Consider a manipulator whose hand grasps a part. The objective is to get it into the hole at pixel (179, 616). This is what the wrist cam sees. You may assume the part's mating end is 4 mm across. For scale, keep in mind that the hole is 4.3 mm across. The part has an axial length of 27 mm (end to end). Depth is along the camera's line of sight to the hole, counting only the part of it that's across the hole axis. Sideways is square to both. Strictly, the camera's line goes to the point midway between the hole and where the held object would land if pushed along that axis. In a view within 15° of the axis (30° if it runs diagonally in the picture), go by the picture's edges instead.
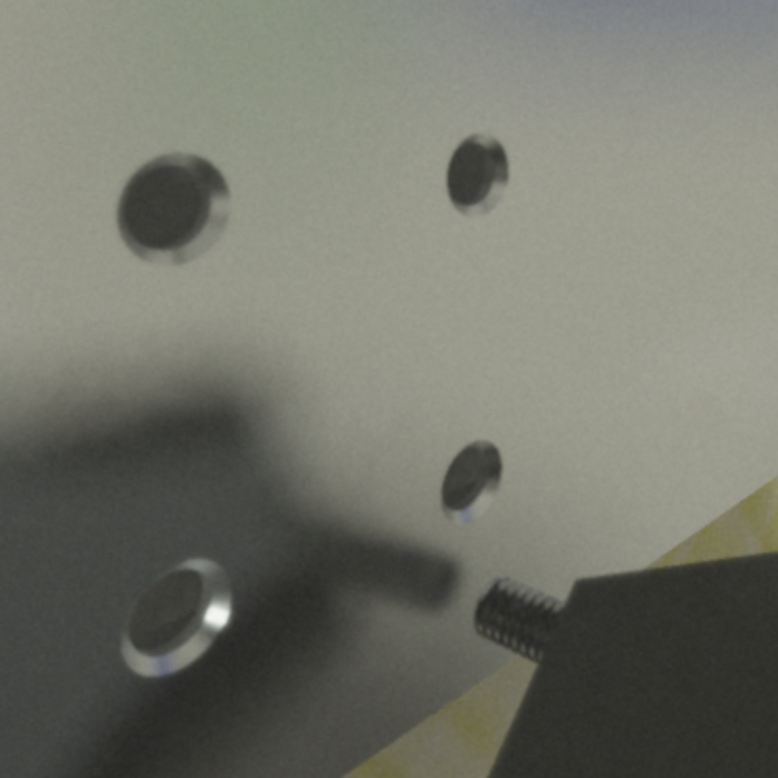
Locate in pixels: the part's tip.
[493, 605]

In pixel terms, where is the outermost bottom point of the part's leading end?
[478, 635]

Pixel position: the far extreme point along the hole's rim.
[208, 630]

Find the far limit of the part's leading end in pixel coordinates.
[508, 615]

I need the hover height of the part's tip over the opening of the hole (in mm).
2.3

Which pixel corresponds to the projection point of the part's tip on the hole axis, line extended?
[204, 633]

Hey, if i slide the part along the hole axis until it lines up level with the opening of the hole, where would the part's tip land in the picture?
[469, 593]

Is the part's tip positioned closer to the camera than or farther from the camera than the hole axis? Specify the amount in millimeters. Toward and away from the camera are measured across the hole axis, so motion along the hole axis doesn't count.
19.9 mm farther

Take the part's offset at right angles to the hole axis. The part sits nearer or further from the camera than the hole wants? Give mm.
Further, 19.9 mm.

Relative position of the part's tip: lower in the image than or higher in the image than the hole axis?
Higher

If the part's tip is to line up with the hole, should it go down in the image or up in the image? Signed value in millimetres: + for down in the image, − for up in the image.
8.0

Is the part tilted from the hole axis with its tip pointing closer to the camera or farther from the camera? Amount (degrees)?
2.0° farther

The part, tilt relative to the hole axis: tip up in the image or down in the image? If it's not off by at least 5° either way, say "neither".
neither
